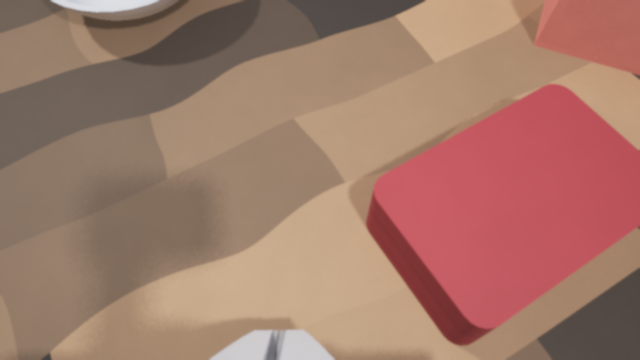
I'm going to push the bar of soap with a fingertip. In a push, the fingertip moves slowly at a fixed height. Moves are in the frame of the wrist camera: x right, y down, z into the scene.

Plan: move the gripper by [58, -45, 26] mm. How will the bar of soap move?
It slides, and turns clockwise by about 15° (seen from above).

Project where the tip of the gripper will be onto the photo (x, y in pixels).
[452, 192]
